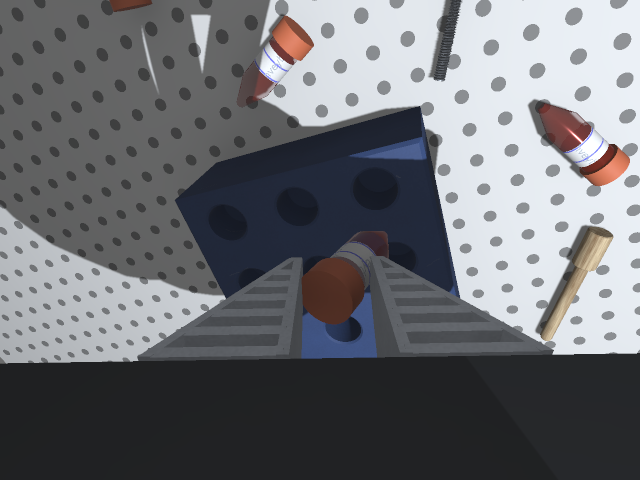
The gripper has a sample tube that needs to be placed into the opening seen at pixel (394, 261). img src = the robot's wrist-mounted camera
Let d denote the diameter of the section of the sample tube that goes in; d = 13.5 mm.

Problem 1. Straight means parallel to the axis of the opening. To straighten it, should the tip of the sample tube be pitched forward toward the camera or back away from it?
The tip should be pitched forward toward the camera.

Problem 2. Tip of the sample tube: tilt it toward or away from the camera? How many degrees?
Toward, 3°

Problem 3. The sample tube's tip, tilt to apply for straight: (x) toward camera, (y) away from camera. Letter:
x

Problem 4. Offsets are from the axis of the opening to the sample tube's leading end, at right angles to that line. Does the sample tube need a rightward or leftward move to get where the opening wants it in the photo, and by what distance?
Rightward, 5.3 mm

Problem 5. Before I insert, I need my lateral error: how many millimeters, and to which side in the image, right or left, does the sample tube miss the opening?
5.3 mm, left

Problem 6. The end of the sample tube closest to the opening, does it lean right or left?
It leans right.

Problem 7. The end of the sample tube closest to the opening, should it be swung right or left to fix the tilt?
It should be swung left.

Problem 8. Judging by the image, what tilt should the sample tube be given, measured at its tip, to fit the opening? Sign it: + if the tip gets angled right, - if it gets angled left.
-18°

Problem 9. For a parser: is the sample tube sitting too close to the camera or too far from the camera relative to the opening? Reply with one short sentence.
It is too close to the camera.
